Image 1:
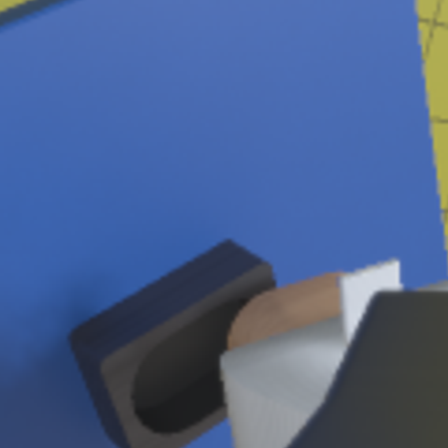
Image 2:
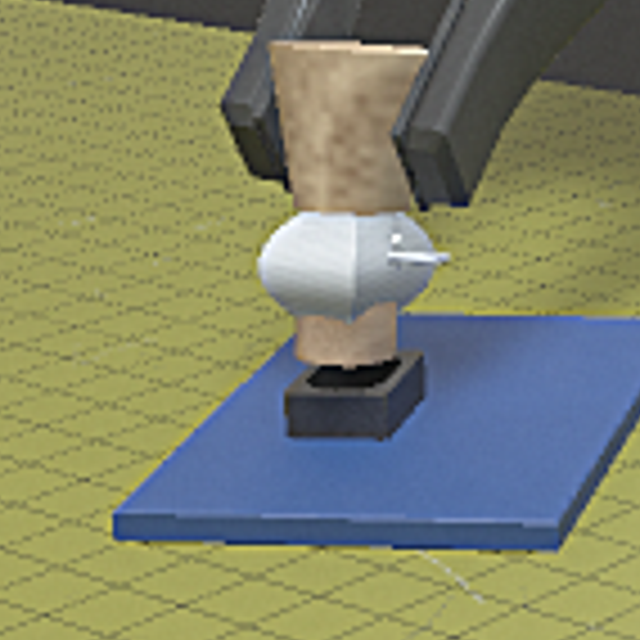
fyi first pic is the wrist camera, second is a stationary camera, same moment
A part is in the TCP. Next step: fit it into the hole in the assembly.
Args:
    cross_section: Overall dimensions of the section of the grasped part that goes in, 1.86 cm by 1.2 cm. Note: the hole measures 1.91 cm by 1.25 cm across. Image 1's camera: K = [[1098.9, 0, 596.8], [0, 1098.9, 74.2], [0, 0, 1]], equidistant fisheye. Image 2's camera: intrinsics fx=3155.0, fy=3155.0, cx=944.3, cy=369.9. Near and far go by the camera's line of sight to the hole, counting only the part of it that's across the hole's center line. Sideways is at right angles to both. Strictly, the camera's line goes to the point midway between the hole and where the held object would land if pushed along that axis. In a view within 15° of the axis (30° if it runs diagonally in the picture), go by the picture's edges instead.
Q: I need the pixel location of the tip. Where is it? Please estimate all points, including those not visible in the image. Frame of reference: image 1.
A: (302, 327)
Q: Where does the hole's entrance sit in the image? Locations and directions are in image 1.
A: (205, 367)
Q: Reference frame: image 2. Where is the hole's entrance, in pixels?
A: (354, 371)
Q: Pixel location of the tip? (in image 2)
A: (344, 358)
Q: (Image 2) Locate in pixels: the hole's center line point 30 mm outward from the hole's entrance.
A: (340, 180)
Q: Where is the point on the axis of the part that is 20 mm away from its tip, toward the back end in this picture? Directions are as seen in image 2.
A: (351, 225)
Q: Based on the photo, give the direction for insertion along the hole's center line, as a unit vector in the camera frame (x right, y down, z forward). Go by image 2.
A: [0.01, 0.95, 0.31]
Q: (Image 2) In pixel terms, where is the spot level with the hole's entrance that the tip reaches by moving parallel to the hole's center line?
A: (347, 392)
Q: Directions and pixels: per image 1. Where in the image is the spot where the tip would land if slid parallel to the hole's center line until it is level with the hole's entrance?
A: (272, 308)
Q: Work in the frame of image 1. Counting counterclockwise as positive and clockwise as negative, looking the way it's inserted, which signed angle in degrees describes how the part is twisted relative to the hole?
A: -9°
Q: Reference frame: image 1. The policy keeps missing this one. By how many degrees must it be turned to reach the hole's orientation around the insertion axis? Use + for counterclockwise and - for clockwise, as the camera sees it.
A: 9°
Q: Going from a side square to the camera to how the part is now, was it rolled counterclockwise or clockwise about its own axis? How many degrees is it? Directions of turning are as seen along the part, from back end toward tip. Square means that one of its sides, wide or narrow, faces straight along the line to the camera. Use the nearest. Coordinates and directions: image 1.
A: Clockwise, 34°
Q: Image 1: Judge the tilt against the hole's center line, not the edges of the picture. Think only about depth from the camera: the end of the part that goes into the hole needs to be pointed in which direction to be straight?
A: Toward the camera
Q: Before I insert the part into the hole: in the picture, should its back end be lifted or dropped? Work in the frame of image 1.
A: Lifted
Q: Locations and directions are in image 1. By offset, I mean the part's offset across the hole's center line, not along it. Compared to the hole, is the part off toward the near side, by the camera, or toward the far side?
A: Toward the far side, 3.6 mm.
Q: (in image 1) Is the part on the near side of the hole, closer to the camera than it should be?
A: No
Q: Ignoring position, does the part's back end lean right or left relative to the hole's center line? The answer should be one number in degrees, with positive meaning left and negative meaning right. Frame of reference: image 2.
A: -7
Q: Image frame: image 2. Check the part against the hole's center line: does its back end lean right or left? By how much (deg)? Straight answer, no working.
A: Right, 7°
